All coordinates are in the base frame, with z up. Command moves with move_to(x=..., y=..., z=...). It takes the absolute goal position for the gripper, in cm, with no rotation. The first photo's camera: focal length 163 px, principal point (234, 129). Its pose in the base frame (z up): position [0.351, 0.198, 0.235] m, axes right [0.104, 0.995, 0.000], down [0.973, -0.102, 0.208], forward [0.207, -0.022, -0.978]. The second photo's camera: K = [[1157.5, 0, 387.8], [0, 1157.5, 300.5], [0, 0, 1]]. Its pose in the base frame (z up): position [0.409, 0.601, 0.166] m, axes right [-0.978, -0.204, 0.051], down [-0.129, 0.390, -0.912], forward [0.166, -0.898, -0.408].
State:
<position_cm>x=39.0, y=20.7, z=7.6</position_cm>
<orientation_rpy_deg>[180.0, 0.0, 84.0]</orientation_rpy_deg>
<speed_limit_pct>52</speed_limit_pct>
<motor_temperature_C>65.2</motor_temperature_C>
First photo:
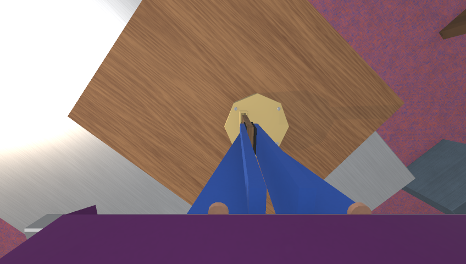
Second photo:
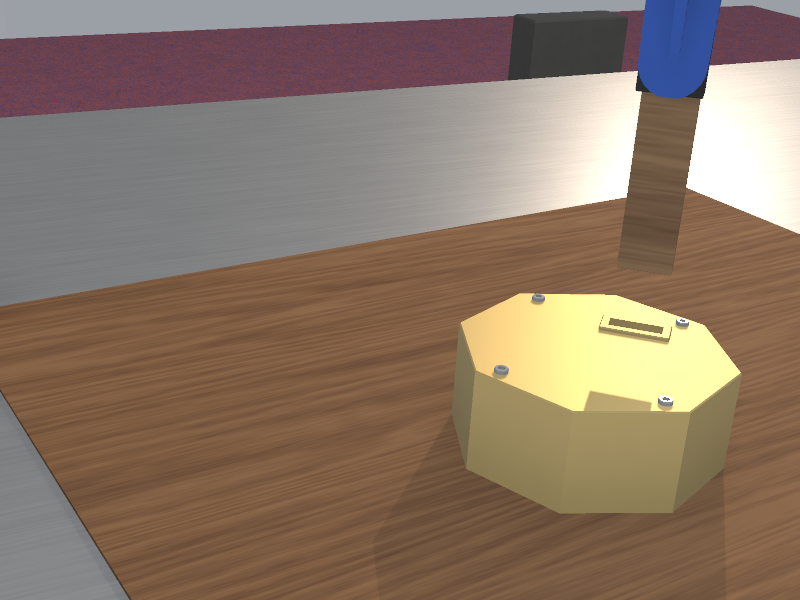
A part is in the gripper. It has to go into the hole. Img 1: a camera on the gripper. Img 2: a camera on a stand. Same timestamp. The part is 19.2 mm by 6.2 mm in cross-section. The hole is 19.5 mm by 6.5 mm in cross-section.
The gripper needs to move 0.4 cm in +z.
move_to(x=39.0, y=20.7, z=8.0)

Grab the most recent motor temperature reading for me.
65.2 C
